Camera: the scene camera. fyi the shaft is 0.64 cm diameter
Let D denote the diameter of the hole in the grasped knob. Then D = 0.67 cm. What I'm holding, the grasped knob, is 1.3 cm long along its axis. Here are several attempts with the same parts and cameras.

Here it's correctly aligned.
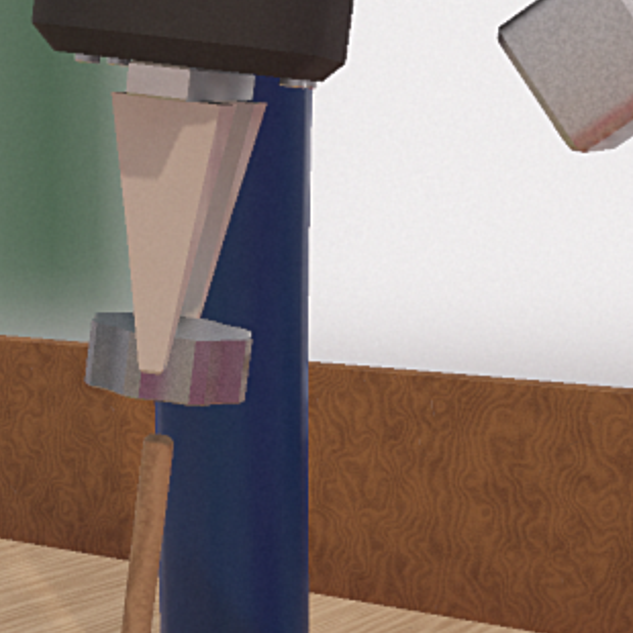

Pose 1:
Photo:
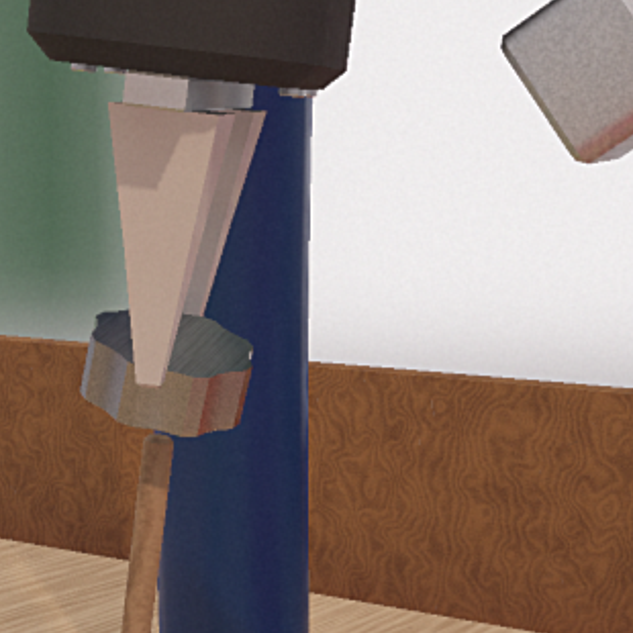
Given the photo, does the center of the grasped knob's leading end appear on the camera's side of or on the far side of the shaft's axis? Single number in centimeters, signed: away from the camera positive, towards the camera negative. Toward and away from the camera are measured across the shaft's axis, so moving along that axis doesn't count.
-0.44
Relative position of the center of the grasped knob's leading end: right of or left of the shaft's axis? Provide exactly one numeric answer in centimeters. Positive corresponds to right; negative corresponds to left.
-0.05
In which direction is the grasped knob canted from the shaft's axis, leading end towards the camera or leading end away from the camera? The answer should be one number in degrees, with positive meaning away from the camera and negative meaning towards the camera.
+14
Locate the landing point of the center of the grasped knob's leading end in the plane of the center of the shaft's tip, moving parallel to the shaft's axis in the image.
(156, 440)
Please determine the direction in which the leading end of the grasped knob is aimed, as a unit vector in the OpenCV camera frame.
[-0.18, 0.89, 0.41]

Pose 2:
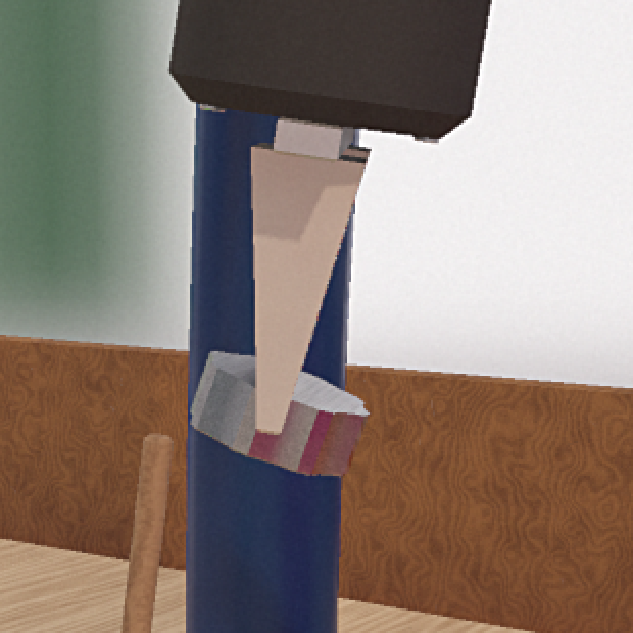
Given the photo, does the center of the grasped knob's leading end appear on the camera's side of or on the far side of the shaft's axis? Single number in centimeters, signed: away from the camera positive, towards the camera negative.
-1.25
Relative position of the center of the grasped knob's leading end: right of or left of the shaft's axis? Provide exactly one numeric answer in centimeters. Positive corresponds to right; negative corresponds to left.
+2.22
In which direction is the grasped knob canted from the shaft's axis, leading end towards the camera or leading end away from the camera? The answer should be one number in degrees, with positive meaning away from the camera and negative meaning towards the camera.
+2
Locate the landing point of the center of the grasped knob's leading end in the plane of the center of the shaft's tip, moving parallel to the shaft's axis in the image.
(265, 461)
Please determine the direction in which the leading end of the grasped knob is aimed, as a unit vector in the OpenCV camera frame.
[-0.31, 0.92, 0.22]

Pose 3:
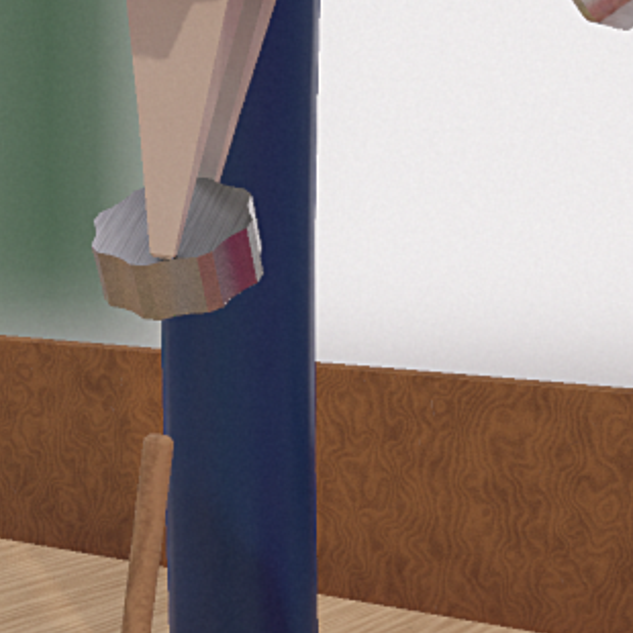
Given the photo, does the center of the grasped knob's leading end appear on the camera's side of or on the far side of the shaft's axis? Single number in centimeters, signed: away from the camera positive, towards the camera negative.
+0.30
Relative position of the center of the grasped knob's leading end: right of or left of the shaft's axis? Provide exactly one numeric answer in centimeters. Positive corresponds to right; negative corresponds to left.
+0.11
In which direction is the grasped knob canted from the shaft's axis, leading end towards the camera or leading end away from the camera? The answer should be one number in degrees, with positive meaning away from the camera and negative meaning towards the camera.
+25
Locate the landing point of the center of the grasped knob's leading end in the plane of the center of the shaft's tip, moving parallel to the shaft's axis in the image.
(164, 434)
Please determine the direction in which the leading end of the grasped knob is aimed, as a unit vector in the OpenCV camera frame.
[0.19, 0.81, 0.56]

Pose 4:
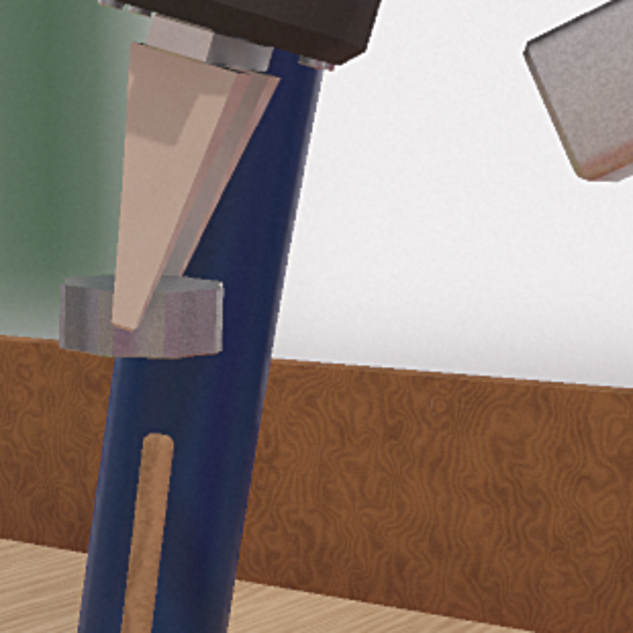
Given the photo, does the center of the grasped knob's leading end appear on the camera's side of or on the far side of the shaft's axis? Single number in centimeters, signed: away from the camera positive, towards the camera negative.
-0.18
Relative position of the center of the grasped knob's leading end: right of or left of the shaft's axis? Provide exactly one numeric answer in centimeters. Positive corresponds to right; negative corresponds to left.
-0.59
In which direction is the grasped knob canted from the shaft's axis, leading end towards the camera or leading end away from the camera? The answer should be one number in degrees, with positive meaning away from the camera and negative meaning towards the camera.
-1
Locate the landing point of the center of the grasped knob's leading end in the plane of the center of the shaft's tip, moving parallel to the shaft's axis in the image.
(130, 434)
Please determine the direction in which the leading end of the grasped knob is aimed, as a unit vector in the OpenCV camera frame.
[-0.02, 0.98, 0.17]

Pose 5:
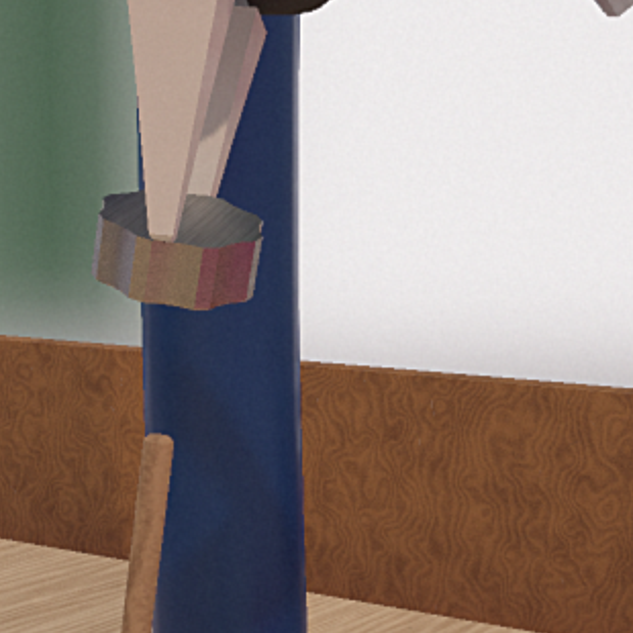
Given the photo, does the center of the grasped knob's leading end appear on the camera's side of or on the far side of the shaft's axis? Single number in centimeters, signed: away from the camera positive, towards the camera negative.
-0.11
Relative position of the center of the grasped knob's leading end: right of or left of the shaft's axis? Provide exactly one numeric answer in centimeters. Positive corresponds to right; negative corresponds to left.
-0.11
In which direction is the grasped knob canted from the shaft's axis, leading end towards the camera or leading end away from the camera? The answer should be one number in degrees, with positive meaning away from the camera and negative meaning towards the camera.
+14
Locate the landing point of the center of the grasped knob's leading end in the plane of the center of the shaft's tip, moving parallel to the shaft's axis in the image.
(154, 436)
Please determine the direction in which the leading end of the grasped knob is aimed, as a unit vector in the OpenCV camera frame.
[-0.13, 0.90, 0.42]

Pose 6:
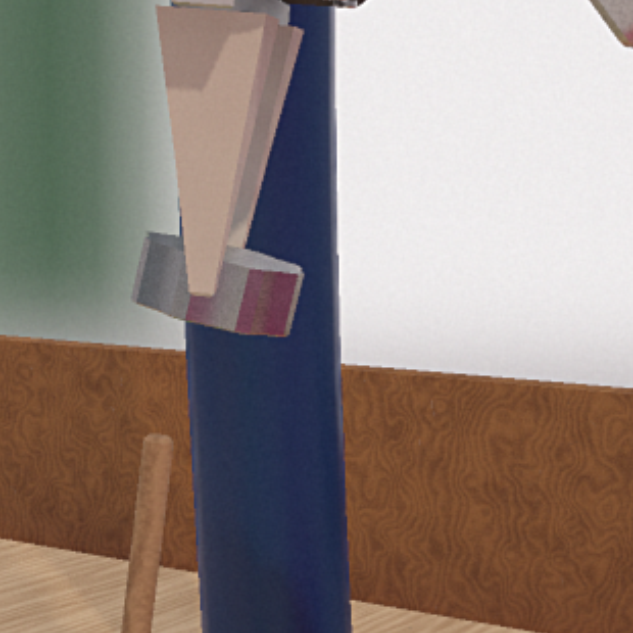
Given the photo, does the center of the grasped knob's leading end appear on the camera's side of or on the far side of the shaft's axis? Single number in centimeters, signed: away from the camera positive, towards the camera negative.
-0.04
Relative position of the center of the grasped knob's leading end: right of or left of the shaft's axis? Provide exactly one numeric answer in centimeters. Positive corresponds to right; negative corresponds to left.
+0.74
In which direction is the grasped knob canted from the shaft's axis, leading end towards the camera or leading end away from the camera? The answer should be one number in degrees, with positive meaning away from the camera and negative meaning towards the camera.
+1
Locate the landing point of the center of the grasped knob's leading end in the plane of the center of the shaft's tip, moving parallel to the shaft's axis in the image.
(194, 440)
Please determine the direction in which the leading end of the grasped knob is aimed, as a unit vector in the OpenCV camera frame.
[-0.22, 0.96, 0.20]

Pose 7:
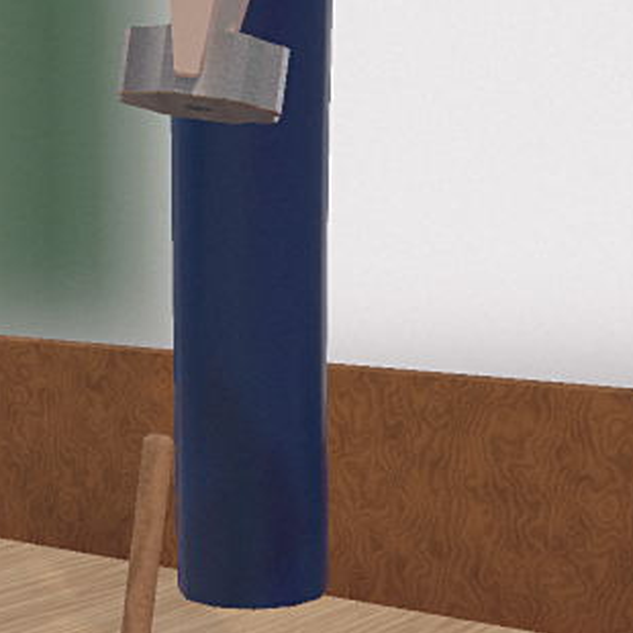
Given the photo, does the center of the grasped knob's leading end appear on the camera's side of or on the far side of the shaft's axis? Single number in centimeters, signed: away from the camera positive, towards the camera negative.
0.00
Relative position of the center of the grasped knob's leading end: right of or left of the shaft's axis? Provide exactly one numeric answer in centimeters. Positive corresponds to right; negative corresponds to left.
0.00
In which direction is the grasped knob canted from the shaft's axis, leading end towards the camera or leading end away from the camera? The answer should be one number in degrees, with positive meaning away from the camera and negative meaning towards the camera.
-9
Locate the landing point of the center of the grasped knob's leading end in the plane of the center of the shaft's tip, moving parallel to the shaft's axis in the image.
(159, 436)
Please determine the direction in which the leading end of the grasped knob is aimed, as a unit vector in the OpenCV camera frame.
[-0.13, 0.99, 0.02]
